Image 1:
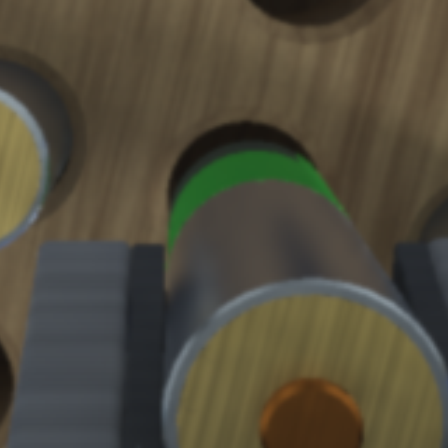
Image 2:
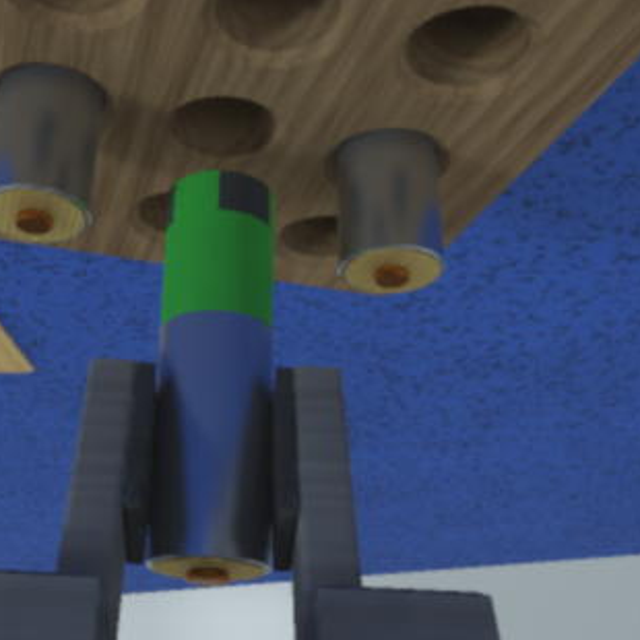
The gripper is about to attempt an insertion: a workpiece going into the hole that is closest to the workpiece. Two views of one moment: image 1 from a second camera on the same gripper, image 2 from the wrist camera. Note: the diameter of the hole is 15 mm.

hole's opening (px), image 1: (245, 201)
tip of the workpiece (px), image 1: (251, 222)
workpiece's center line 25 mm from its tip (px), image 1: (272, 295)
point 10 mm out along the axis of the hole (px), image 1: (251, 222)
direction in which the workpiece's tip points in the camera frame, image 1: [0.00, -0.11, 0.99]
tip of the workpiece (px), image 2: (220, 197)
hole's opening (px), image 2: (222, 136)
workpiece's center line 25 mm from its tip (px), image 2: (215, 367)
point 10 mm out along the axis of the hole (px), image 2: (220, 196)
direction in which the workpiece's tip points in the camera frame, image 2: [0.05, -0.90, 0.43]
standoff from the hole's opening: 10.0 mm
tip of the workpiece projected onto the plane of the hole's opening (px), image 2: (223, 136)
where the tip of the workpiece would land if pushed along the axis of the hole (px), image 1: (245, 201)
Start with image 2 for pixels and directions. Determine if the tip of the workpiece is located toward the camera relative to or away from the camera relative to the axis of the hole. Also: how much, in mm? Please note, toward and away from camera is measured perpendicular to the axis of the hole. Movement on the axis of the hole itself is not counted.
0.0 mm
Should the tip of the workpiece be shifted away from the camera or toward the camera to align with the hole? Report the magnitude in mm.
0.0 mm
